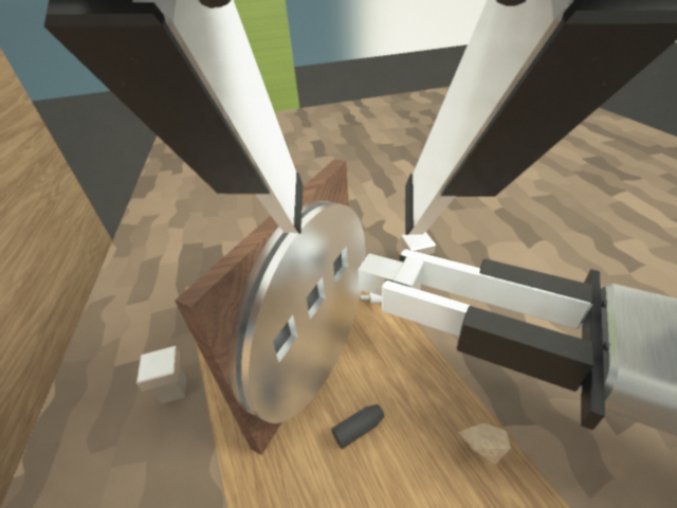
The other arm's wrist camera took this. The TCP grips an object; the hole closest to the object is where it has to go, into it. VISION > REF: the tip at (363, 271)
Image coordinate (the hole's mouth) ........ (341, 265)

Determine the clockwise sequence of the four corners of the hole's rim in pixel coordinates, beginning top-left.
(346, 245), (348, 267), (335, 284), (333, 262)

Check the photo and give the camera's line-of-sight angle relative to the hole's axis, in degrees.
68 degrees

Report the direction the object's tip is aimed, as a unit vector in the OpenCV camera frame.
[-0.89, -0.25, 0.39]

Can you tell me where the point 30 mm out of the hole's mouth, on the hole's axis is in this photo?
(376, 275)

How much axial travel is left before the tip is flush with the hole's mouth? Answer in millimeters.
19.2 mm

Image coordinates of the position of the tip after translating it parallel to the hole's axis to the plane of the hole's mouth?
(341, 264)
